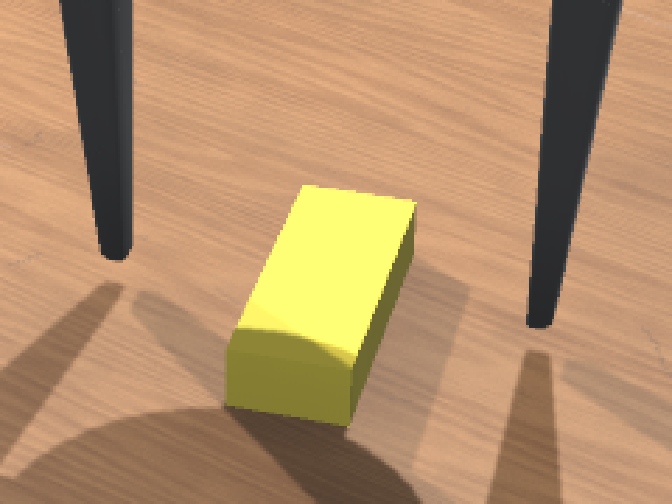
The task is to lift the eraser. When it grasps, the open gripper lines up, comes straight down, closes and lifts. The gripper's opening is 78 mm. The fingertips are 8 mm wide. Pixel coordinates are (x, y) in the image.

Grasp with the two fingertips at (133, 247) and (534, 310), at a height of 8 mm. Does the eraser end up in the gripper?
Yes.
